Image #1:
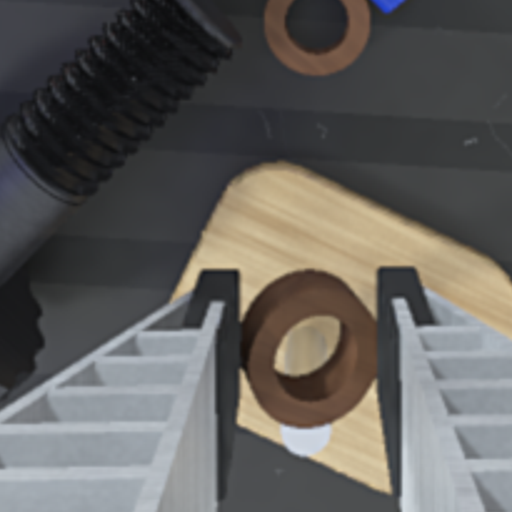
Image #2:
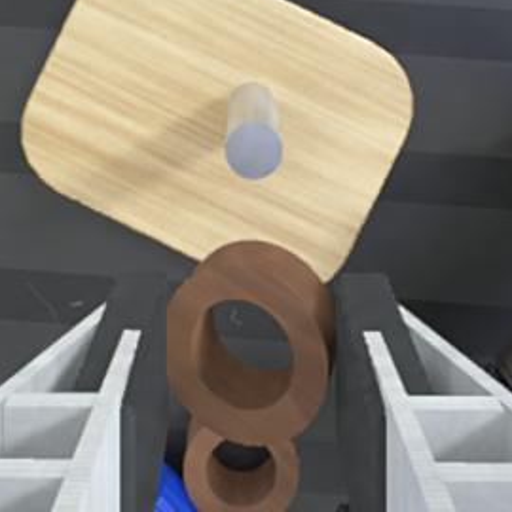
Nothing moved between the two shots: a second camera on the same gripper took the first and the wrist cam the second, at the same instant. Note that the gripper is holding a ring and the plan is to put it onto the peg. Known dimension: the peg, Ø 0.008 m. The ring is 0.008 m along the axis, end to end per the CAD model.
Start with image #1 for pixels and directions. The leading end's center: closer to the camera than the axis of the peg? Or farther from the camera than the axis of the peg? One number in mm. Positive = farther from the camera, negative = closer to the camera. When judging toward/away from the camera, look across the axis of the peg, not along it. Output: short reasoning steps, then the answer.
Image #1: leading end at x=301, y=334, peg at x=305, y=430
Image #2: leading end at x=260, y=320, peg at x=253, y=150
Let g be the gap along the axis, d the offset away from image #1's camera, and s the offset to the right in image #1
s ≈ -0.8 mm
In image #1 it looks -12.8 mm out along the axis: 0.49 g + 0.87 d = -12.8
In image #2 it looks 20.4 mm out along the axis: 0.28 g - 0.96 d - 0.03 s = 20.4
Solving: g = 7.6 mm, d = -19.0 mm
Final answer: -19.0
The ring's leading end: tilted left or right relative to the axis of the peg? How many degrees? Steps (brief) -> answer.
Leading end at x=301, y=334
10 mm back along its center line: x=321, y=366
If it were straight, that would be at x=300, y=366
The difference has a component of 20.3 px right
At about 7.06 px/mm, that's 20.3 / 7.06 = 2.9 mm
Its back end leans asin(2.9 / 10) = 17° that way, so its leading end points left
Final answer: left, 17°
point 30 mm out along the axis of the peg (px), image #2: x=256, y=246
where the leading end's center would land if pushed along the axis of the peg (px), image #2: x=259, y=289
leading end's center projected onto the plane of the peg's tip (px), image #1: x=301, y=312
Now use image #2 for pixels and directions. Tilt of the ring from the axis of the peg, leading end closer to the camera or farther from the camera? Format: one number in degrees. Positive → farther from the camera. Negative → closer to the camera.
2
